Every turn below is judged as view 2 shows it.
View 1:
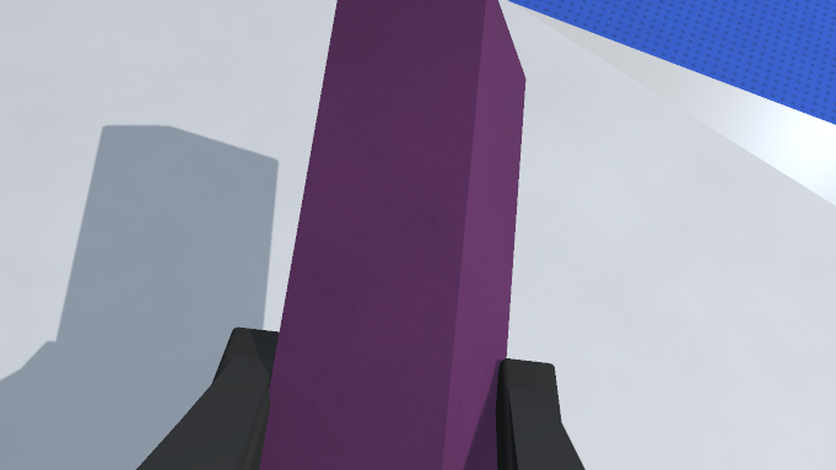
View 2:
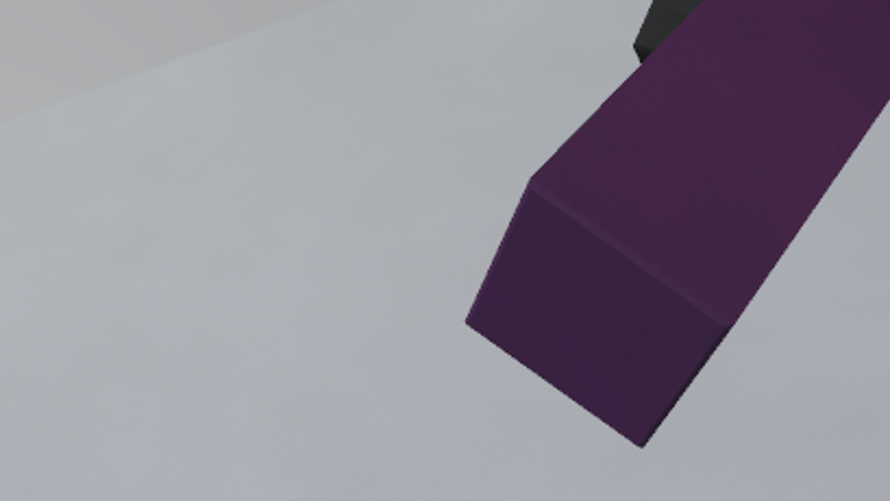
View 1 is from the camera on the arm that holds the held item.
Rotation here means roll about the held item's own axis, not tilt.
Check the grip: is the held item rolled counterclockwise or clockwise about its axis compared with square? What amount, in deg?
clockwise, 24°

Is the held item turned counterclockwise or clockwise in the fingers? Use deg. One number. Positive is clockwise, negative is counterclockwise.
24
